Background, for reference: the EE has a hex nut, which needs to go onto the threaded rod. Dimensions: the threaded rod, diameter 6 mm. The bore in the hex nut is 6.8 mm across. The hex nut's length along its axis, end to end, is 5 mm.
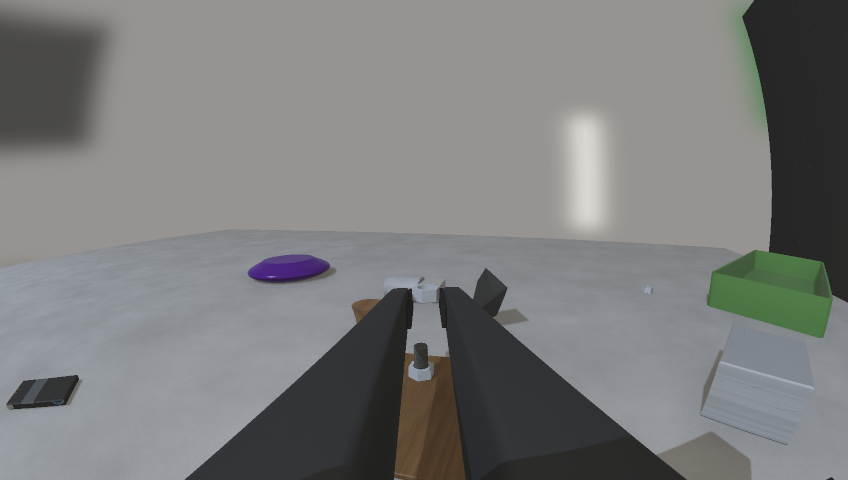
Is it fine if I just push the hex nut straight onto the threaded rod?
No. Move the hex nut 0.0026 m to the left. Then push it straight on.
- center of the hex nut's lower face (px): (425, 299)
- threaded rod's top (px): (420, 345)
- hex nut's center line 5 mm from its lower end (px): (425, 287)
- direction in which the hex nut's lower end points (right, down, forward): [0.00, 0.99, 0.13]
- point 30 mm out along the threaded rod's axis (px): (418, 274)
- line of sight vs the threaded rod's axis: 64 deg
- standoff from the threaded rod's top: 0.0200 m
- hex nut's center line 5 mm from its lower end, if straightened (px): (425, 287)
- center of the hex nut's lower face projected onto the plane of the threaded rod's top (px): (426, 345)
